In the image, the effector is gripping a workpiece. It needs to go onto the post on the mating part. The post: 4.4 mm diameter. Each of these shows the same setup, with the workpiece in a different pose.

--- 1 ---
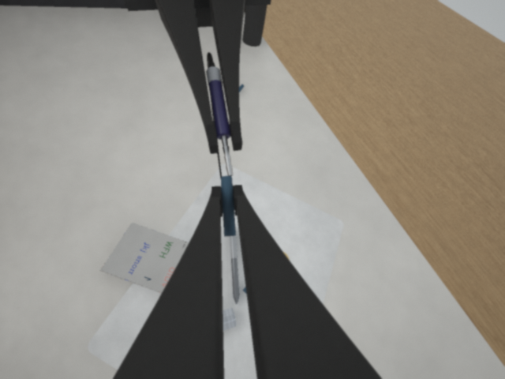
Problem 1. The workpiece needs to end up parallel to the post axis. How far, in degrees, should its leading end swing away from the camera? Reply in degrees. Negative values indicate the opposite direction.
1
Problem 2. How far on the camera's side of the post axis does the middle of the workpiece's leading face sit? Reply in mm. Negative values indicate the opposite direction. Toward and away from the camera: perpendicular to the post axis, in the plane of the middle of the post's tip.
0.2
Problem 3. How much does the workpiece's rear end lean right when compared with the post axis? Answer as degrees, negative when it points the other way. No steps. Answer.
-5
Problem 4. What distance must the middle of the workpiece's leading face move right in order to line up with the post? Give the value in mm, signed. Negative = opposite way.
2.7
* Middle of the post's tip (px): [230, 175]

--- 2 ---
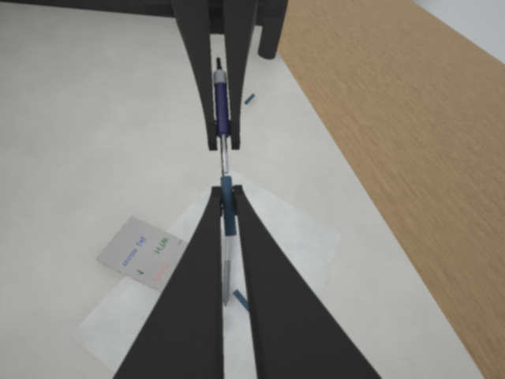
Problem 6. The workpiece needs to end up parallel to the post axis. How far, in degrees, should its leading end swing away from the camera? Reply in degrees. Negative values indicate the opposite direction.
1
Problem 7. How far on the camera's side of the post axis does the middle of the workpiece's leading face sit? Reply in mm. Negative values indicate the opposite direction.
4.3
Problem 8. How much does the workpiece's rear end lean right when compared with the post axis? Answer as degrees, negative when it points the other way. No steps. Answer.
1
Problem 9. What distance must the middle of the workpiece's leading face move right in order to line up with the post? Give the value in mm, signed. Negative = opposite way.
0.2
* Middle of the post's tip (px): [226, 172]

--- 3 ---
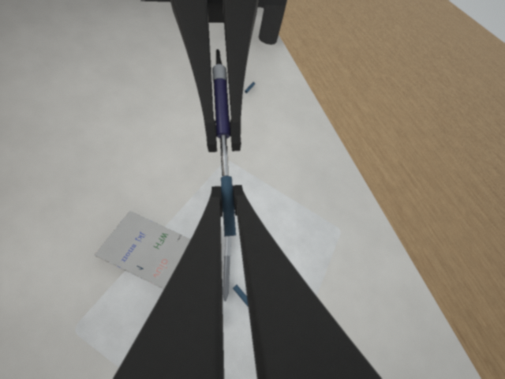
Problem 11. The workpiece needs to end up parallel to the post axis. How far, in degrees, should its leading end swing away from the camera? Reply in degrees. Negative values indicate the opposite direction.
0
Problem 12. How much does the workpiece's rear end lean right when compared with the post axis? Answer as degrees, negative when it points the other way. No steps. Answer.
0
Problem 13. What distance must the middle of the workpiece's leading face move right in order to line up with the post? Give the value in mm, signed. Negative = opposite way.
0.0
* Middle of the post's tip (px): [226, 176]
